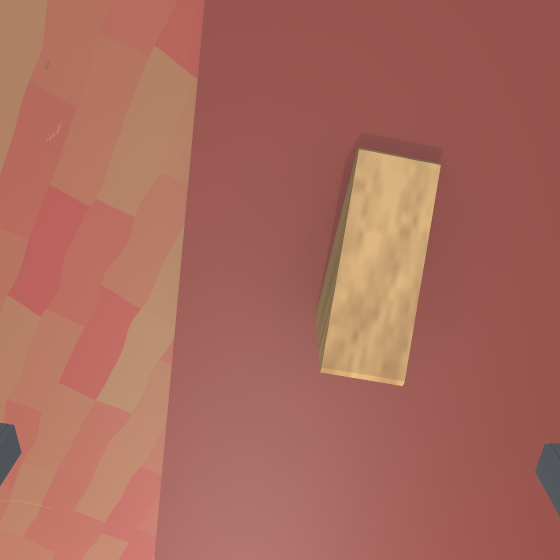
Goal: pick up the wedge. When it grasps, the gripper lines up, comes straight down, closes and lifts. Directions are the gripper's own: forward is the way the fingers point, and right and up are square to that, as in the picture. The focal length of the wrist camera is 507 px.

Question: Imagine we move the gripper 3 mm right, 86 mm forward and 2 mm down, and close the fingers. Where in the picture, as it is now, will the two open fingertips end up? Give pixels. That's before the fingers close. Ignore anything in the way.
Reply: [154, 252] and [430, 261]

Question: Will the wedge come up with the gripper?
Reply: No

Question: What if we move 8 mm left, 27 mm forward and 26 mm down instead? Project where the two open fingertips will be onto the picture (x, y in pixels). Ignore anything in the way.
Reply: [61, 440] and [431, 454]

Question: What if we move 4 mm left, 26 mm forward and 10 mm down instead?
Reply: [65, 389] and [461, 404]
